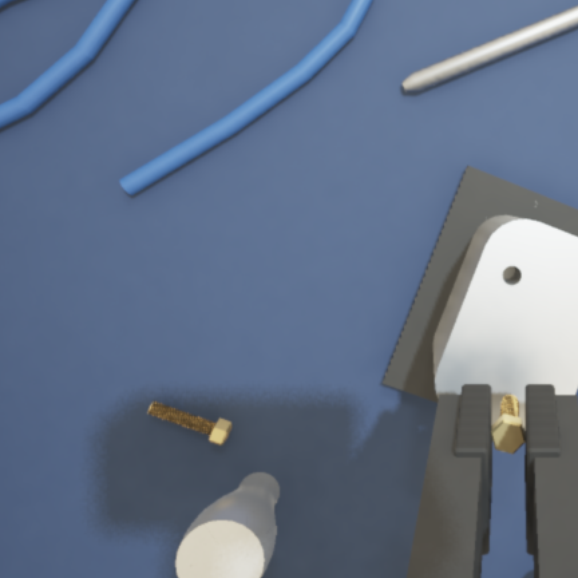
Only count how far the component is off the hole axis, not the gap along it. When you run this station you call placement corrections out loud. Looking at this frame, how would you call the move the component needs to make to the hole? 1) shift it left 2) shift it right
2

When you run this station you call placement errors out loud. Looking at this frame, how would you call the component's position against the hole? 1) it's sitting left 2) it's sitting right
1

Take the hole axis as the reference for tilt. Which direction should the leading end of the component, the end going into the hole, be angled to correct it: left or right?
left

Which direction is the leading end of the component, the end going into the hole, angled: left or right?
right

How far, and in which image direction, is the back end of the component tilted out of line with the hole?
8° to the left

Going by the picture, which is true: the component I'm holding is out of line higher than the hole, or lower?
lower
